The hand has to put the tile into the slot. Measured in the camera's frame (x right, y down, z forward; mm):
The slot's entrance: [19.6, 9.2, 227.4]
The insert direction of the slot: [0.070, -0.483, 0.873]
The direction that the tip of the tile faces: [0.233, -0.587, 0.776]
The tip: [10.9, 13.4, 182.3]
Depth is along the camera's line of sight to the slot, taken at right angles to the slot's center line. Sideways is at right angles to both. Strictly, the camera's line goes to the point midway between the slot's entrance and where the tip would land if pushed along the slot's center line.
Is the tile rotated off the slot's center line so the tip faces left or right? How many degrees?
right, 10°
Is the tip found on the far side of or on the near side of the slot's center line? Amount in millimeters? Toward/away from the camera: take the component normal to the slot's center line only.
near side, 18.3 mm
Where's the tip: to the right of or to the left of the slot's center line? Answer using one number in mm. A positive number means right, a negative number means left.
-5.3
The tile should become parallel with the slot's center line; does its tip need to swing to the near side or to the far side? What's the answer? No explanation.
far side
